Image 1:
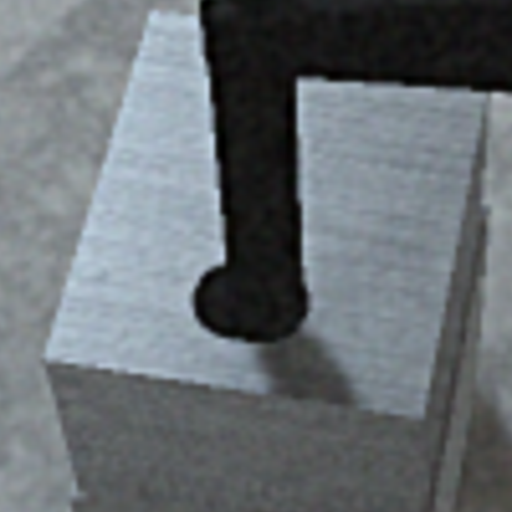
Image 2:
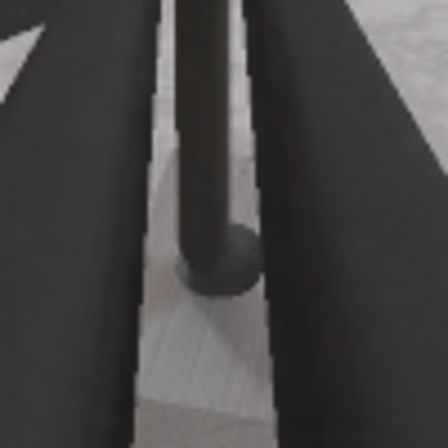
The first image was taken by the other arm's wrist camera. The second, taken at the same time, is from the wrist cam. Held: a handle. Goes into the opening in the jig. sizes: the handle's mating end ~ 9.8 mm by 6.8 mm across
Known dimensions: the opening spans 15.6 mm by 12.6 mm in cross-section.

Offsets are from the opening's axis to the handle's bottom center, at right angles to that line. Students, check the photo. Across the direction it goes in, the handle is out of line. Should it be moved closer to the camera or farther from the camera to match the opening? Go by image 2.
Farther
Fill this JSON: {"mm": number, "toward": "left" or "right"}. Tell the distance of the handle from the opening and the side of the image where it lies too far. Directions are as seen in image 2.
{"mm": 2.4, "toward": "left"}
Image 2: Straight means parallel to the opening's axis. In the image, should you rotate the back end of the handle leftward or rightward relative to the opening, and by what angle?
Leftward, 2°
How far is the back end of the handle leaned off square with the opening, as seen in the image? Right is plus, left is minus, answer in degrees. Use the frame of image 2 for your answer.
2°
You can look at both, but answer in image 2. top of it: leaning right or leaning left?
right
